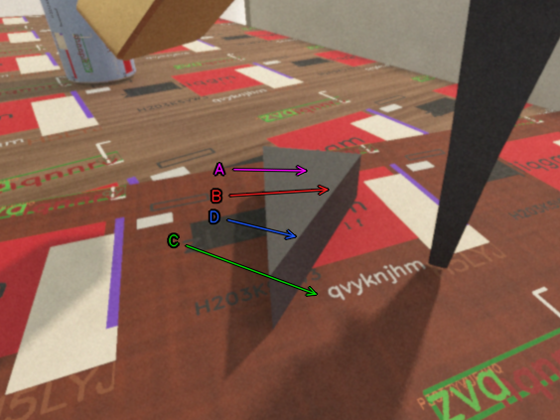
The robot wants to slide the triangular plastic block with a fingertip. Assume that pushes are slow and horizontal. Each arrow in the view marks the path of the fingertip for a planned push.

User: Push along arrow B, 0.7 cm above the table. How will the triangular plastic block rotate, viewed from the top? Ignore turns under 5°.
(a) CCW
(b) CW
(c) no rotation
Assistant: b
